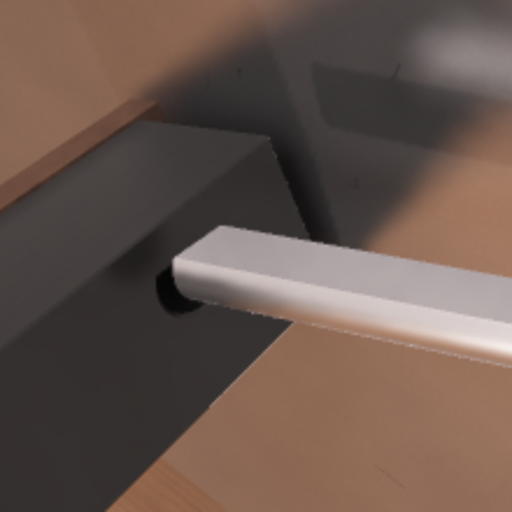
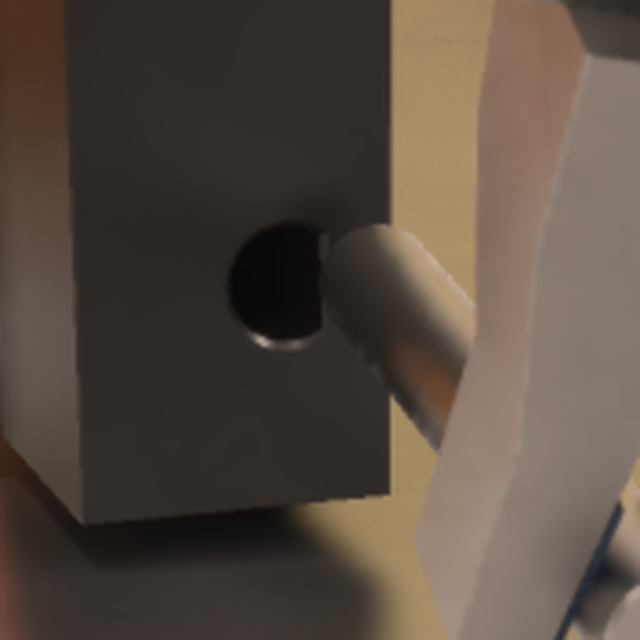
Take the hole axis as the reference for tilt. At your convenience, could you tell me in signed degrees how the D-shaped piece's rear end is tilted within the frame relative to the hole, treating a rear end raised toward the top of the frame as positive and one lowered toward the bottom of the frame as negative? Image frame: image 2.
-4°
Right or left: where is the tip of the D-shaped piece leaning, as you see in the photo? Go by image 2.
right
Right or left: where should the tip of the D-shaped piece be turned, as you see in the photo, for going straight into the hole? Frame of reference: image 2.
left
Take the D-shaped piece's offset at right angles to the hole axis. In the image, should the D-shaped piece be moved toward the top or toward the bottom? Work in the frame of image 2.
Bottom
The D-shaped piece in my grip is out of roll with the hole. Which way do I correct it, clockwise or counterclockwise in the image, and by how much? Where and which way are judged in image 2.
Counterclockwise, by 8°.
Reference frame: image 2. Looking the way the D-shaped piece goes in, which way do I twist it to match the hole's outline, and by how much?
Counterclockwise, 8°
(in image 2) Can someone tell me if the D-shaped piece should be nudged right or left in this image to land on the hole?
It should be nudged left.
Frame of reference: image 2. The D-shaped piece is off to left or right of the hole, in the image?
Right
